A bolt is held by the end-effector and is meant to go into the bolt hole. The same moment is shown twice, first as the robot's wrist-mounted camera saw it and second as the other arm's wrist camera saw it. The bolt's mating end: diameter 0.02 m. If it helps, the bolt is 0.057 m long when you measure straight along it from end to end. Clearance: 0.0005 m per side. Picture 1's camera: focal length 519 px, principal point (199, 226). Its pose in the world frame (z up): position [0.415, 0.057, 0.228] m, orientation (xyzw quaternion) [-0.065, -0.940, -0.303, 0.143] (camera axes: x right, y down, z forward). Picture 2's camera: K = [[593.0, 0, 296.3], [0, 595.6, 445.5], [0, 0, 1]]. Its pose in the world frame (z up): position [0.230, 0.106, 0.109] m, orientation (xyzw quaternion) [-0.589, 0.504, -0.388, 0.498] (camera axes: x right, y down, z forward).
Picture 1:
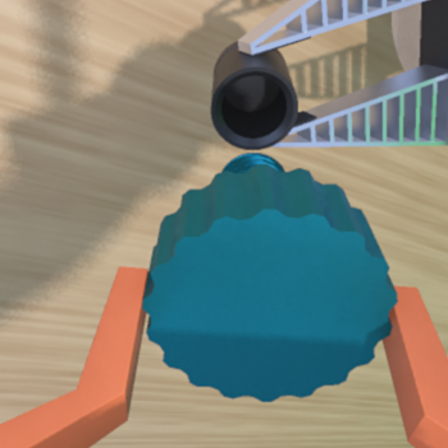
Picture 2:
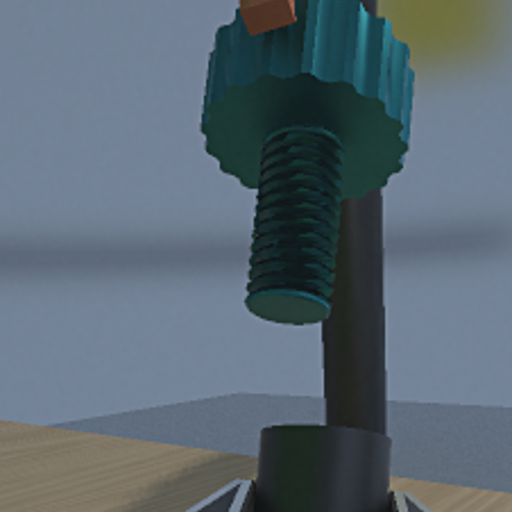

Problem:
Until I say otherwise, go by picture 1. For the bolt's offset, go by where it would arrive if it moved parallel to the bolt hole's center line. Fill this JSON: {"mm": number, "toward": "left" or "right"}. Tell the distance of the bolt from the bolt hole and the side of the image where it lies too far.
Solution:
{"mm": 2.7, "toward": "left"}
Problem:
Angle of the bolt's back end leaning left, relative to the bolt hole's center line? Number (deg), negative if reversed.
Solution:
-1
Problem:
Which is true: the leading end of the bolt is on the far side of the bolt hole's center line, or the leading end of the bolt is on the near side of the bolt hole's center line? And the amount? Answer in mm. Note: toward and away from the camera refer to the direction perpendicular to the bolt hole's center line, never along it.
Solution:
far side, 10.7 mm
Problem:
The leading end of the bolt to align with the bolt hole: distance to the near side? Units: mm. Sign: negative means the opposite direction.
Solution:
10.7
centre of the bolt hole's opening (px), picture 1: (254, 110)
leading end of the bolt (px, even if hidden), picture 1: (252, 182)
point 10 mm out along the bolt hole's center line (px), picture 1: (255, 122)
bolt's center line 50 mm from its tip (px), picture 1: (265, 294)
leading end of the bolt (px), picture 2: (287, 311)
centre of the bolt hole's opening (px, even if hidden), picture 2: (325, 436)
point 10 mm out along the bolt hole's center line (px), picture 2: (328, 390)
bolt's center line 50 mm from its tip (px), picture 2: (308, 106)
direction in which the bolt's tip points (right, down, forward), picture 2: [-0.10, 0.99, -0.12]
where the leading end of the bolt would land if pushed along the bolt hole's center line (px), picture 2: (277, 435)
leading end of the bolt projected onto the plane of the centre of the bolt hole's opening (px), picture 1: (249, 142)
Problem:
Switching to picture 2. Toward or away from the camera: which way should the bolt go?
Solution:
Toward the camera
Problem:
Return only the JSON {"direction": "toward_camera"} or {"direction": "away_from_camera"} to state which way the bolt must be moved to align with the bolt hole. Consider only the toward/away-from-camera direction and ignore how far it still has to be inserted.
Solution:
{"direction": "toward_camera"}
